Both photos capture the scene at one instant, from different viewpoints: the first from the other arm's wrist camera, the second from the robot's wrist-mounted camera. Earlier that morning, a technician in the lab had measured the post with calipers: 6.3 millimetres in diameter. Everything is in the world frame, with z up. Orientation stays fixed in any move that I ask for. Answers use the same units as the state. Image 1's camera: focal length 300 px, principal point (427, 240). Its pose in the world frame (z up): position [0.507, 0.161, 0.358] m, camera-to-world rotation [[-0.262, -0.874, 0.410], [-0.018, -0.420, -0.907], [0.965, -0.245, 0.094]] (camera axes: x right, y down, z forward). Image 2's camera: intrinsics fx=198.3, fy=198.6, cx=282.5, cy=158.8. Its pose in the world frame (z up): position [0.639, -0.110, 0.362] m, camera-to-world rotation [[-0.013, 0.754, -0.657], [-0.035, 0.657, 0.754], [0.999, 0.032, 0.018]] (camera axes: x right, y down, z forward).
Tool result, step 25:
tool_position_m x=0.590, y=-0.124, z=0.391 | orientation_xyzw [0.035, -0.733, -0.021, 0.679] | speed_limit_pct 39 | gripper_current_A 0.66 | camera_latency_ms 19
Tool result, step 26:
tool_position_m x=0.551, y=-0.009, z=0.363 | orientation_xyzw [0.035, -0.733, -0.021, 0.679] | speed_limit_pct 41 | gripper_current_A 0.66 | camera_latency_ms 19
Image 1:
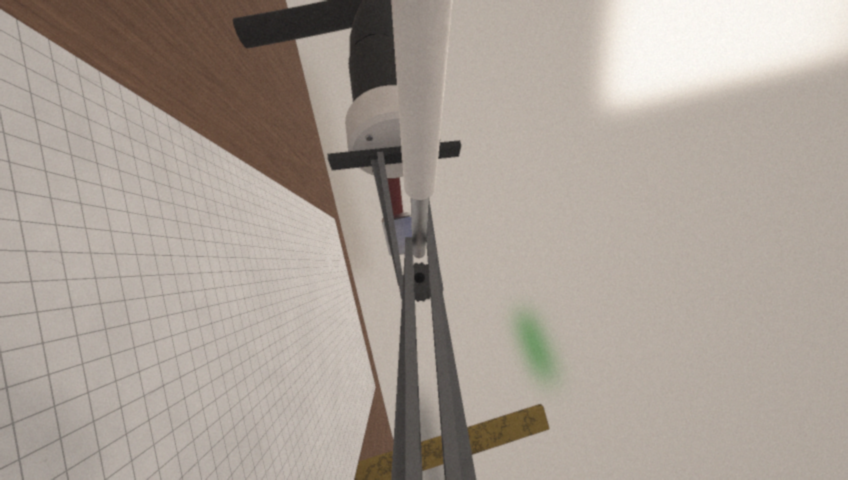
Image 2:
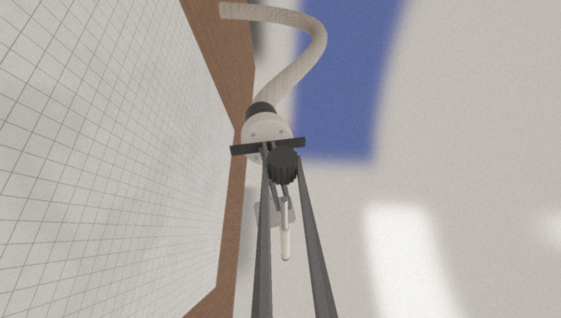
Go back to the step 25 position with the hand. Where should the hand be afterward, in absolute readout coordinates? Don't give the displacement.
x=0.590, y=-0.124, z=0.391
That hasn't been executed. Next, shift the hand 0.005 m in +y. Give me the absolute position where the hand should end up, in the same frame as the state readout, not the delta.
x=0.551, y=-0.004, z=0.363
